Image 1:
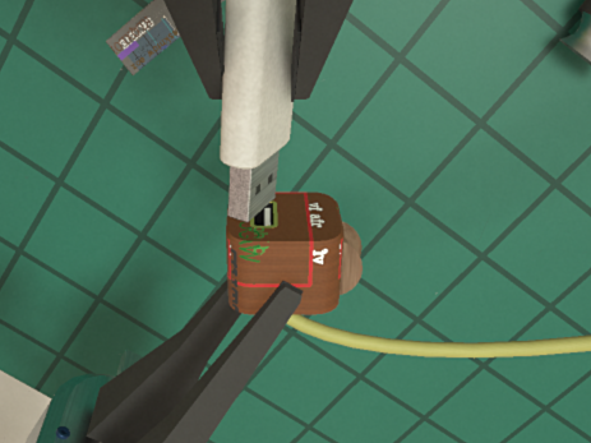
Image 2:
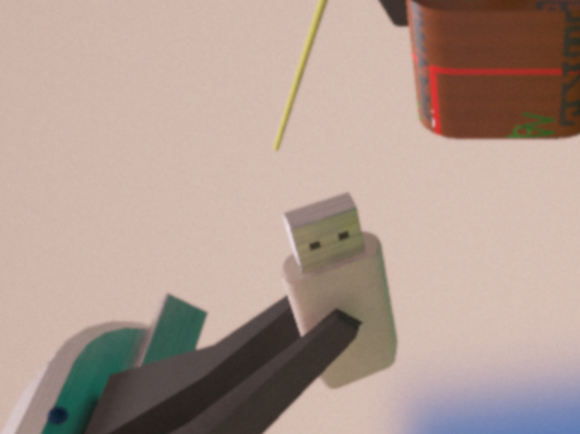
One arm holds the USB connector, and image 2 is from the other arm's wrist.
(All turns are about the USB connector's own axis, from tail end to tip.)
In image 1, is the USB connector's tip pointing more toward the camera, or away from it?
away
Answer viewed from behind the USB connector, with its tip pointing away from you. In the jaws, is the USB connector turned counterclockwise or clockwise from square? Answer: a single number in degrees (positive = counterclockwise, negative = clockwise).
-27
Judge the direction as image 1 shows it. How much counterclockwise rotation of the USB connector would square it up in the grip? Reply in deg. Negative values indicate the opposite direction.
27
